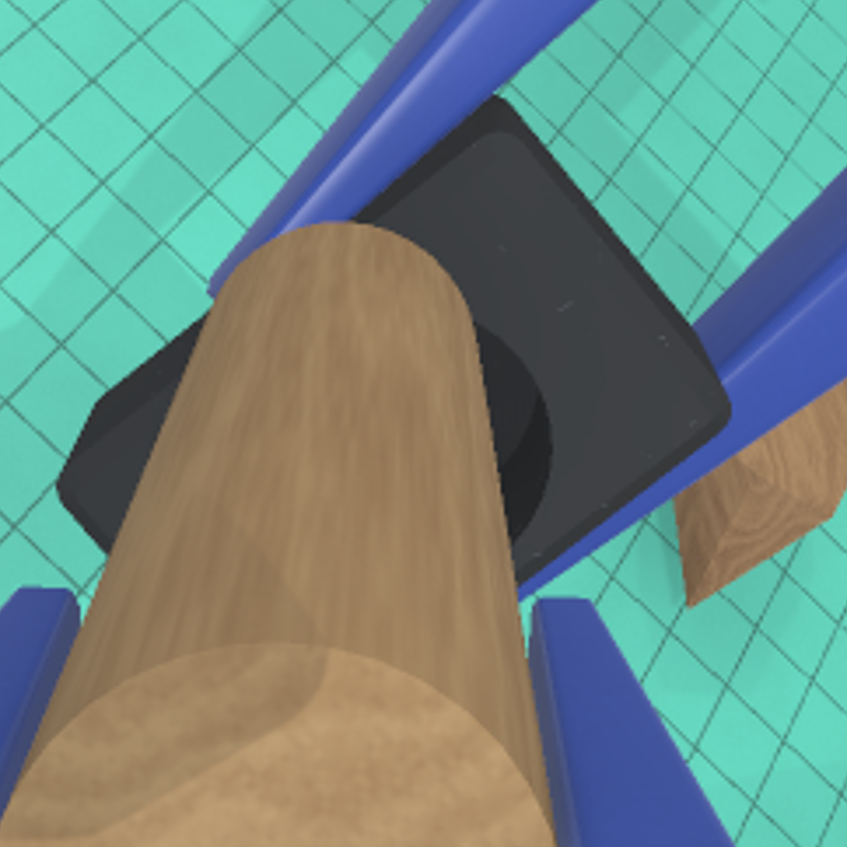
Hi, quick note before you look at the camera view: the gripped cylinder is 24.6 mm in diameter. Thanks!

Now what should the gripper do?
Swing the gripped cylinder's rear end 3° away from the camera, pivoting on its tip. Shift the gripped cylinder 6 mm right and 10 mm away from the camera. Then push it straight in.
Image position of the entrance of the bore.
(404, 448)
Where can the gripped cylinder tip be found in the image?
(339, 357)
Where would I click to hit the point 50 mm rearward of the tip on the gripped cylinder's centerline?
(317, 551)
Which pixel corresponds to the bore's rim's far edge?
(395, 589)
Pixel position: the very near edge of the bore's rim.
(413, 305)
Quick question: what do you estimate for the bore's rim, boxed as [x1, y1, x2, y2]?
[256, 304, 552, 589]
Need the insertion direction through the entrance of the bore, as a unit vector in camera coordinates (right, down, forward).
[-0.01, -0.13, 0.99]
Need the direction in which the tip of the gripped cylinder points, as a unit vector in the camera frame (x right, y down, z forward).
[-0.01, -0.09, 1.00]
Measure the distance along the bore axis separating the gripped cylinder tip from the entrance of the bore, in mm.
7 mm
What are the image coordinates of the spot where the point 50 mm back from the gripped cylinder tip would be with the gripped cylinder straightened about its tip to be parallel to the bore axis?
(312, 583)
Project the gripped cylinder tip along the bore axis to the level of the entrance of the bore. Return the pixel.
(342, 336)
